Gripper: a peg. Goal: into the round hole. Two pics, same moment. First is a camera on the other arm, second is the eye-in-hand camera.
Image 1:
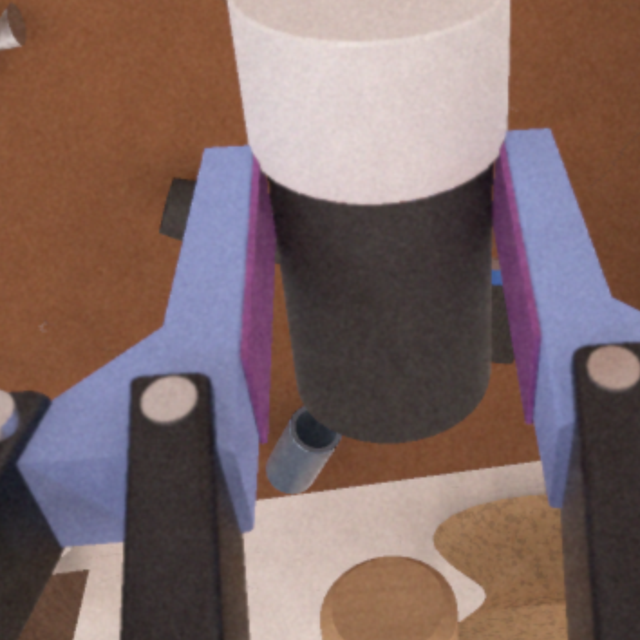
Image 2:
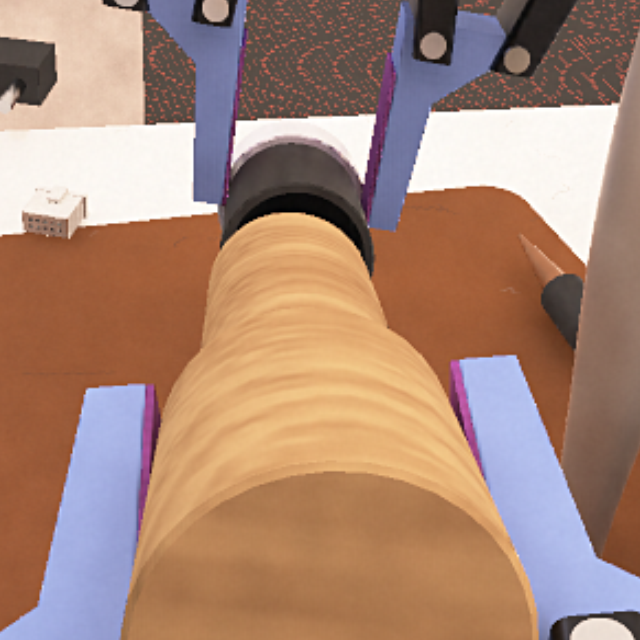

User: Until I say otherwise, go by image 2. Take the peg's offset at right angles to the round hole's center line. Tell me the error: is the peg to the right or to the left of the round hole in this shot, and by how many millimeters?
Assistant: To the left, 1.9 millimeters
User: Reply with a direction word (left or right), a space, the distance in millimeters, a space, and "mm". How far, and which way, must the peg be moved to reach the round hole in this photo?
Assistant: right 1.9 mm
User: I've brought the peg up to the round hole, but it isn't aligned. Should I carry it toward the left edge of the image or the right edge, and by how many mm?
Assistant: The right edge, 1.9 mm
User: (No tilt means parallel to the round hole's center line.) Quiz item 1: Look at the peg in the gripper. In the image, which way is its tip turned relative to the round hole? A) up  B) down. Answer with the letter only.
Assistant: B
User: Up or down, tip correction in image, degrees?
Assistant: Up 2.1°
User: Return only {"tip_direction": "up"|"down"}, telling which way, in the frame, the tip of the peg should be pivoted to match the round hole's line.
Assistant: {"tip_direction": "up"}
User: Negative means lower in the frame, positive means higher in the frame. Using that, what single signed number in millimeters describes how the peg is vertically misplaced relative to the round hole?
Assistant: +7.4 mm
